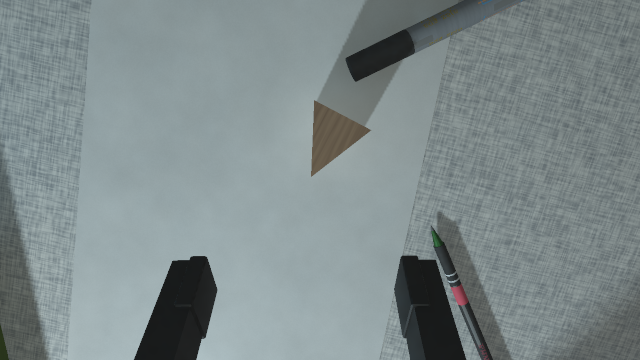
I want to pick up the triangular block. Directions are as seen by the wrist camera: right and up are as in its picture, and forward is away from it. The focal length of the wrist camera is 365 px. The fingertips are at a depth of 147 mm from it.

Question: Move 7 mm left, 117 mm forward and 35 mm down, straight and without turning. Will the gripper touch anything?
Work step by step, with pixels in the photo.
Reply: Path of the gripper's tip: (304, 273) to (301, 280)
Height above the table: 109 mm to -1 mm
After 116 mm, a finger hits the table at (249, 289).
Answer: Yes.

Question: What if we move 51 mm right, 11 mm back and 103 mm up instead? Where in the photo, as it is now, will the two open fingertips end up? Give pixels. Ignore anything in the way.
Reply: (341, 3) and (540, 2)

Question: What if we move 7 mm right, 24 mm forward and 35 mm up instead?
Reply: (242, 184) and (400, 184)

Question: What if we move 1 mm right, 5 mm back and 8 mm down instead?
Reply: (212, 298) and (403, 297)

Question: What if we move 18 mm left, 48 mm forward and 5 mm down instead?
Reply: (206, 260) and (344, 260)
